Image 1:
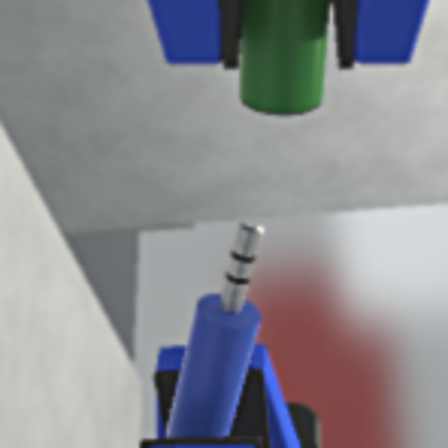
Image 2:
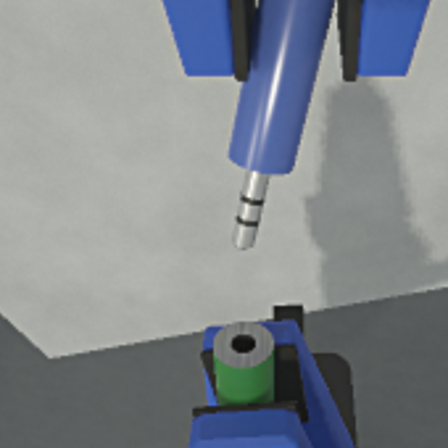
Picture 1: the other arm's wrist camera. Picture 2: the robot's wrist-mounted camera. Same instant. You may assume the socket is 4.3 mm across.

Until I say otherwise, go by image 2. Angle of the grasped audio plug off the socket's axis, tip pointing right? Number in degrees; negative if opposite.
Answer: -13

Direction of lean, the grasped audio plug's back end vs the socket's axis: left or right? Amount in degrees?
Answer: 13° right

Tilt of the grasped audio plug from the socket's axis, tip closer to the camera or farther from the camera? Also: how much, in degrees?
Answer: 11° closer

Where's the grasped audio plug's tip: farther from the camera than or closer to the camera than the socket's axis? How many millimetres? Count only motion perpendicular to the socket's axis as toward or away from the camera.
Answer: 3.3 mm farther
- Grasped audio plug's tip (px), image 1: (251, 223)
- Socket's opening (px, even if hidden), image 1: (281, 97)
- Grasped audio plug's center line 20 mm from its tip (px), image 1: (220, 344)
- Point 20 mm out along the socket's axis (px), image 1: (275, 231)
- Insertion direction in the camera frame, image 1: [0.04, -0.81, -0.58]
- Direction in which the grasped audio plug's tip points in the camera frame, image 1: [0.24, -0.89, -0.39]
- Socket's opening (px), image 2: (243, 343)
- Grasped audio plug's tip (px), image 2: (242, 245)
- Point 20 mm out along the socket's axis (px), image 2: (239, 253)
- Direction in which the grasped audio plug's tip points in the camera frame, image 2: [-0.23, 0.87, 0.45]
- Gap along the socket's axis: 18.7 mm
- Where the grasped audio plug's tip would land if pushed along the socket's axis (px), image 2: (245, 329)
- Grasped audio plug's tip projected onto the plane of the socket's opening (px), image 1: (253, 96)

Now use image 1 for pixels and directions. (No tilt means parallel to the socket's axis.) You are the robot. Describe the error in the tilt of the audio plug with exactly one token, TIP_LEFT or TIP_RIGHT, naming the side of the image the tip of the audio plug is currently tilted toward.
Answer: TIP_RIGHT

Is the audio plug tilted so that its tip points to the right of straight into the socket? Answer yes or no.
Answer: yes
